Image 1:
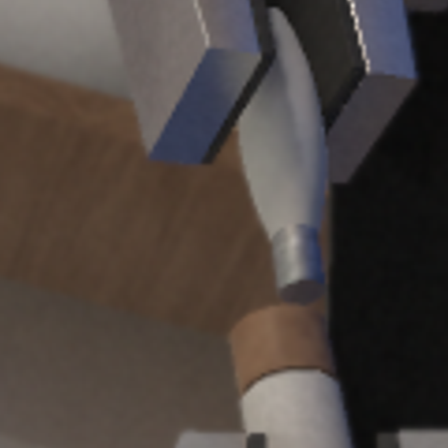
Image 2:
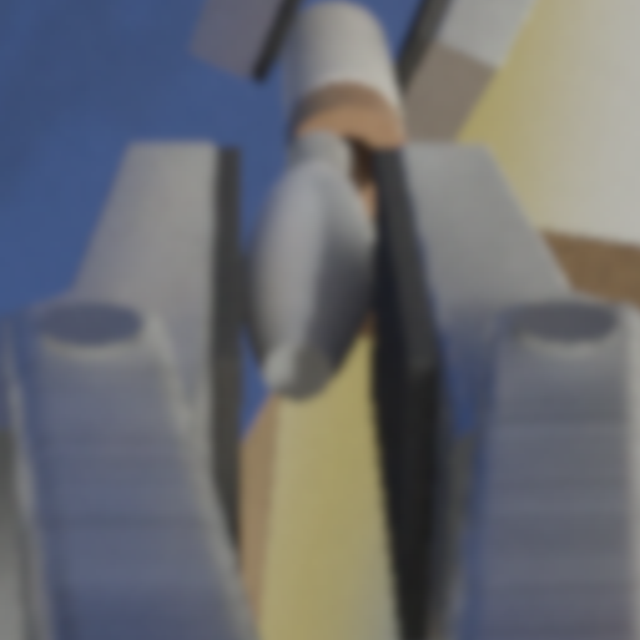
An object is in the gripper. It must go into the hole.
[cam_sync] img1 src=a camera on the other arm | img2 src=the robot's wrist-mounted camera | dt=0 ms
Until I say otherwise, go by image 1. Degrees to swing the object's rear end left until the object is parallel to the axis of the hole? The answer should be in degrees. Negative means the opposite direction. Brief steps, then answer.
Tip at [302, 292]
20 mm back along its center line: [278, 109]
If it were straight, that would be at [264, 107]
The difference has a component of 13.5 px right
At about 11.05 px/mm, that's 13.5 / 11.05 = 1.2 mm
Its rear end leans asin(1.2 / 20) = 3° that way, so its tip points left
=> 3
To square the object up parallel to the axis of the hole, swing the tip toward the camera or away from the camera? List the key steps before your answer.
Tip at [302, 292]
20 mm back along its center line: [278, 109]
If it were straight, that would be at [264, 107]
The difference has a component of 4.1 px away from the camera
At about 6.82 px/mm, that's 4.1 / 6.82 = 0.6 mm
Its rear end leans asin(0.6 / 20) = 2° that way, so its tip points toward the camera
=> Away
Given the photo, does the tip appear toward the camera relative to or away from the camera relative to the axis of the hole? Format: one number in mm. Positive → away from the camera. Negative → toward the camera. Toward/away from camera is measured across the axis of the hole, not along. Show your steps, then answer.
Image 1: tip at [302, 292], hole at [277, 331]
Image 2: tip at [318, 158], hole at [348, 164]
Let g be the gap along the axis, d the offset away from image 1's camera, and s the offset to the right in image 1
s ≈ 2.6 mm
In image 1 it looks 2.8 mm out along the axis: 0.86 g - 0.51 d + 0.01 s = 2.8
In image 2 it looks -0.7 mm out along the axis: 0.37 g + 0.74 d - 0.56 s = -0.7
Solving: g = 3.0 mm, d = -0.5 mm
=> -0.5
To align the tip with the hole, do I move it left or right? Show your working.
Tip at [302, 292], hole at [277, 331]
Gap along the axis ≈ 3.0 mm
Pushed straight in, it lands at [308, 322]
Its miss has a component of 31.6 px right
Scale that way ≈ 12.12 px/mm
Offset = 31.6 / 12.12 = 2.6 mm
=> Left
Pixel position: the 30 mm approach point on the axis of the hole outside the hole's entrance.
[225, 57]
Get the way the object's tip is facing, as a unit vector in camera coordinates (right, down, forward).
[0.10, 0.79, -0.61]
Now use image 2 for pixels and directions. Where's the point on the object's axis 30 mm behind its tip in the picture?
[299, 362]
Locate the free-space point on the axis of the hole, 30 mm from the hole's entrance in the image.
[374, 367]
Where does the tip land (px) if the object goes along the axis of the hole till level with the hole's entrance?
[316, 142]
